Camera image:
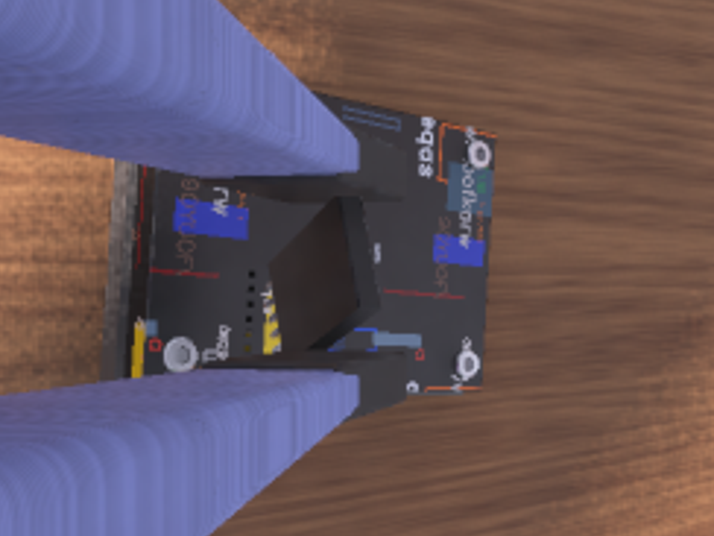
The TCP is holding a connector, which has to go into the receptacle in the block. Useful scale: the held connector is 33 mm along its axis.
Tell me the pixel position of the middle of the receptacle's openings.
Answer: x=250, y=311
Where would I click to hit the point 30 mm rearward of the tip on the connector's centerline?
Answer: x=351, y=257
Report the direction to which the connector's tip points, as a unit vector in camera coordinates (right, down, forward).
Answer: [-0.55, 0.33, 0.77]
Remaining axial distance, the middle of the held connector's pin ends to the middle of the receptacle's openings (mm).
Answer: 14.7 mm
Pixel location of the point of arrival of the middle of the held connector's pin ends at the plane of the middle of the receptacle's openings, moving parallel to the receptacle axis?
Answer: x=230, y=326
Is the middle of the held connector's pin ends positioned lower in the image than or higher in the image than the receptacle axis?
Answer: Lower
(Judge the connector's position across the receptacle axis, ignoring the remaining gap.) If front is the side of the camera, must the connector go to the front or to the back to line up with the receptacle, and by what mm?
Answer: To the back, 3.5 mm.
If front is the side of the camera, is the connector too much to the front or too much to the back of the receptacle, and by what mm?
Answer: Too much to the front, 3.5 mm.
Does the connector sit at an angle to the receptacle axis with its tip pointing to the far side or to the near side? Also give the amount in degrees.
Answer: Far side, 7°
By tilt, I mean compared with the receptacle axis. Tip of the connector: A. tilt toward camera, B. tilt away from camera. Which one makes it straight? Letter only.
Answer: A
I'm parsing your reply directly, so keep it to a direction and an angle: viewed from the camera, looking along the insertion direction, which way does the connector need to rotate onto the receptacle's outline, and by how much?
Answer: clockwise 4°
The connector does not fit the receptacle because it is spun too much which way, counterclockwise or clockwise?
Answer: counterclockwise
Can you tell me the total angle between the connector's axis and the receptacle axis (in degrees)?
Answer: 21°
